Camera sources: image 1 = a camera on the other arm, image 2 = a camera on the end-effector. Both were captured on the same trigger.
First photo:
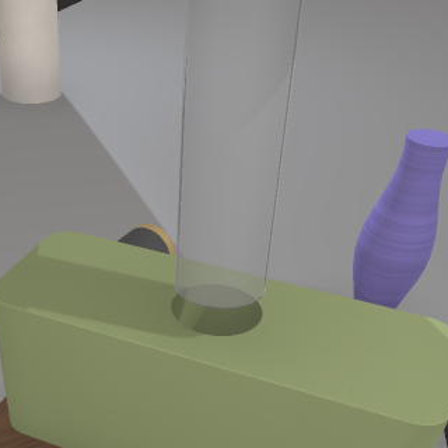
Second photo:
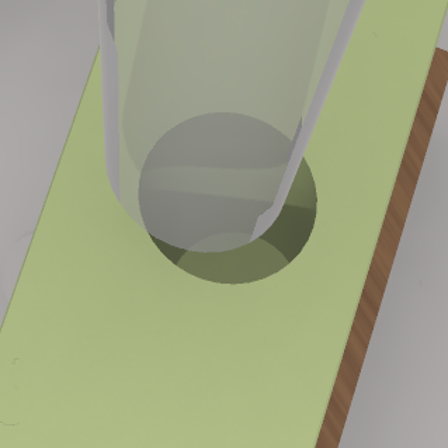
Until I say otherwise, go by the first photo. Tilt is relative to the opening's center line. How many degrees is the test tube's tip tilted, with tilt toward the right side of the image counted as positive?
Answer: 2.9°
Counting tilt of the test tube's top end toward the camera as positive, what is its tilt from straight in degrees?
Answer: -8.2°
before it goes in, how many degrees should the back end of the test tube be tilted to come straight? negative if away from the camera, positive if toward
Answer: +8.2°
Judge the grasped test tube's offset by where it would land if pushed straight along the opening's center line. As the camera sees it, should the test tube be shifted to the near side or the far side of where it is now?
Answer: the far side
